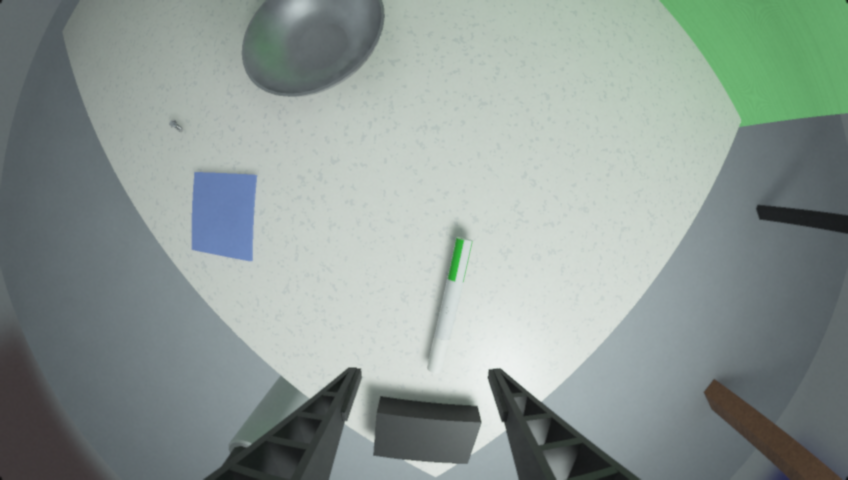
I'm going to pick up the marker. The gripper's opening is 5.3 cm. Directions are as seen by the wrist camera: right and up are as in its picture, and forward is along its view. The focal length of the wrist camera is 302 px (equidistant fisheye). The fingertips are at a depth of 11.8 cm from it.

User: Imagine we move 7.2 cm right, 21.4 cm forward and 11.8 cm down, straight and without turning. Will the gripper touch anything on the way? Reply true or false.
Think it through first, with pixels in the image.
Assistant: Path of the gripper's tip: (424, 374) to (484, 384)
Height above the table: 17.4 cm to -2.2 cm
After 22.8 cm, a finger hits the table at (457, 386).
Answer: true
